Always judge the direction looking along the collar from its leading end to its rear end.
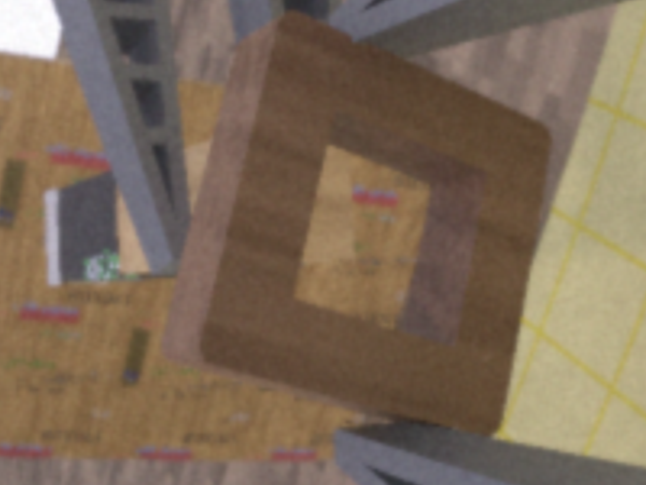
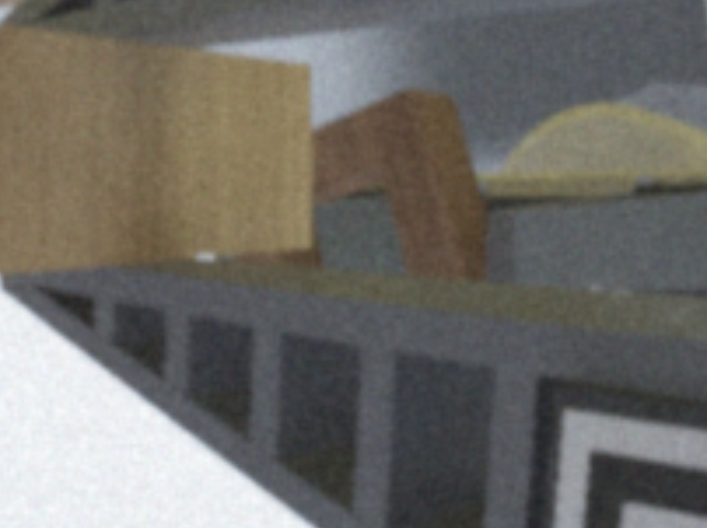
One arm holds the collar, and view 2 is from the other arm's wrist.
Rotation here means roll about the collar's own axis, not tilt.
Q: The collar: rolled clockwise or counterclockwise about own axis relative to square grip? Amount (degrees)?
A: 17 degrees counterclockwise

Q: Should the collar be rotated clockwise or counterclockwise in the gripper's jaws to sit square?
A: Clockwise
